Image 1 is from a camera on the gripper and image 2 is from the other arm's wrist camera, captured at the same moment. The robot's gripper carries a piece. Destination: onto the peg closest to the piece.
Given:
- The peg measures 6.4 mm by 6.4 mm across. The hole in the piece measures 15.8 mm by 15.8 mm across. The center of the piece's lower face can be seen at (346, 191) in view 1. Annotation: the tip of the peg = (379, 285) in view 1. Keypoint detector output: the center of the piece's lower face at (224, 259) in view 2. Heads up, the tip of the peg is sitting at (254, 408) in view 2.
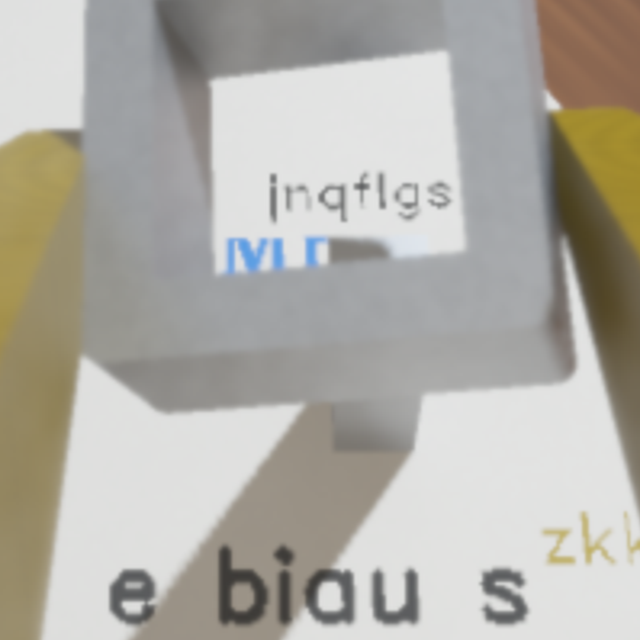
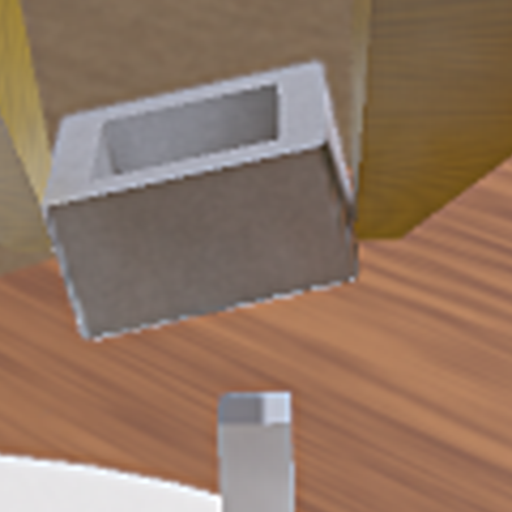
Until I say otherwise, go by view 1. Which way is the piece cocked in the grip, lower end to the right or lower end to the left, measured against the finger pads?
Right
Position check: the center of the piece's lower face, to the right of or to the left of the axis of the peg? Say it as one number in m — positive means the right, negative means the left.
-0.0022
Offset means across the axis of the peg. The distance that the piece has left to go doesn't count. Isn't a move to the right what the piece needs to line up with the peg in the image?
Yes
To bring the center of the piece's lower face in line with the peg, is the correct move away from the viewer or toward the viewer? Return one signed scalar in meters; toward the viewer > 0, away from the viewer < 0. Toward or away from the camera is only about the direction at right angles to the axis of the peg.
+0.0013
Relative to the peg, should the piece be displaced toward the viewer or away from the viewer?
Toward the viewer
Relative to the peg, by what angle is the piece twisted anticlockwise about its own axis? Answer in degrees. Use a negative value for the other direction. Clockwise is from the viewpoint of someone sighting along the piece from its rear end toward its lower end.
+1
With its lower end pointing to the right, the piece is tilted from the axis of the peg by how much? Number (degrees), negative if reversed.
+12
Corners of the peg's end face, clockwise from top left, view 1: (327, 236), (427, 234), (433, 335), (330, 336)
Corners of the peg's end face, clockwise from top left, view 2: (219, 393), (290, 391), (290, 422), (216, 425)
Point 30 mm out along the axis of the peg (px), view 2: (239, 85)
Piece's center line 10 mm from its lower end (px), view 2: (194, 153)
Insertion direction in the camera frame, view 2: [-0.02, 0.90, 0.43]
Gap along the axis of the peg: 0.0138 m
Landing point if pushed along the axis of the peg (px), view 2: (231, 401)
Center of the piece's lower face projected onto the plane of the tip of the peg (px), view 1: (346, 263)
